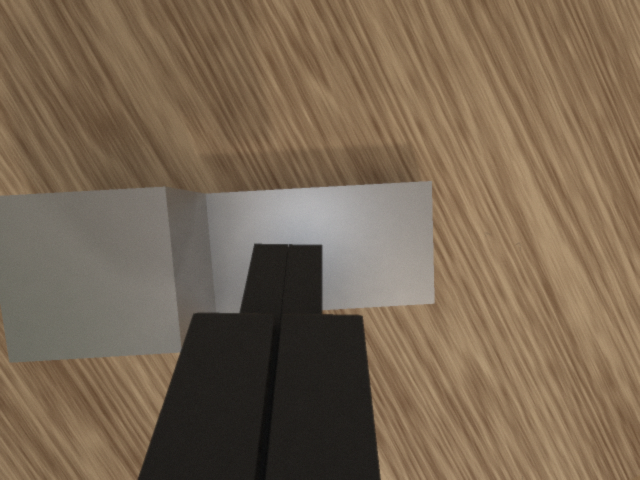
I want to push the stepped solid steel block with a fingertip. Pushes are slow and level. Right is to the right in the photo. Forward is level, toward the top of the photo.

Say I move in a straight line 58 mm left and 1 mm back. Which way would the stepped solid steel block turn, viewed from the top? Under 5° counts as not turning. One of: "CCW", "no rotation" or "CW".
no rotation
